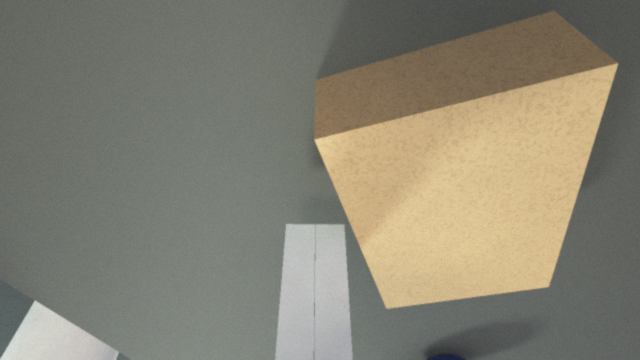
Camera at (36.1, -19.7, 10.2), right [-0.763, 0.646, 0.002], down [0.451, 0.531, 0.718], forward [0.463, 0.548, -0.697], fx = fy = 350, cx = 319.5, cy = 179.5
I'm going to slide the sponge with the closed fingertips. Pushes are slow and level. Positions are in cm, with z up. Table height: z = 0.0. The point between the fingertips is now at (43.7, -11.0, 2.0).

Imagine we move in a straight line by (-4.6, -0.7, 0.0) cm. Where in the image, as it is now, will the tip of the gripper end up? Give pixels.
(409, 173)

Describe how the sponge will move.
It slides, and turns clockwise by about 30° (seen from above).
